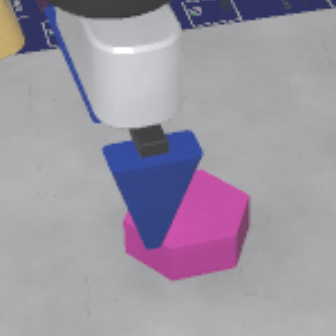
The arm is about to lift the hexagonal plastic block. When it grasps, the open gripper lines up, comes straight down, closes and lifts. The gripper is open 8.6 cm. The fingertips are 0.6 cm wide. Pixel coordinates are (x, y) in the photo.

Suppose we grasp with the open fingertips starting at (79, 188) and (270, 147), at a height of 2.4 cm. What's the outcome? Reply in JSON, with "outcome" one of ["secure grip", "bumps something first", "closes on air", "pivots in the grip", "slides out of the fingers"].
{"outcome": "closes on air"}
